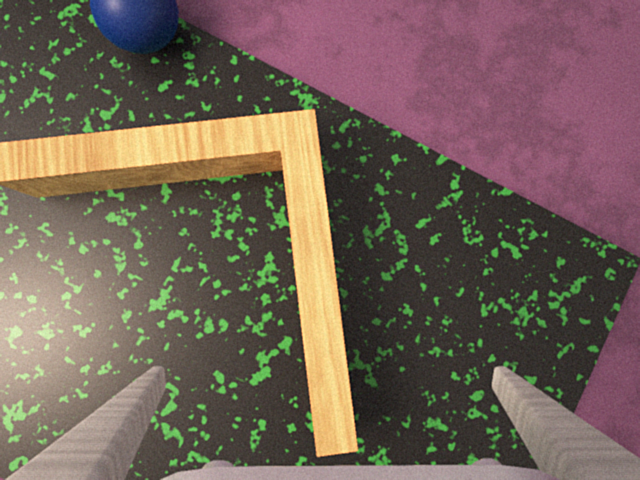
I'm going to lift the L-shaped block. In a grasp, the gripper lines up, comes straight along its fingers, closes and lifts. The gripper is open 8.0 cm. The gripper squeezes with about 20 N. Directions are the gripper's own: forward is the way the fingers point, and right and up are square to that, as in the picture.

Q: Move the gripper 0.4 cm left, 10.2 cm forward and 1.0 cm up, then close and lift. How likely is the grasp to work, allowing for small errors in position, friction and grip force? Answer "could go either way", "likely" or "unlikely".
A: could go either way
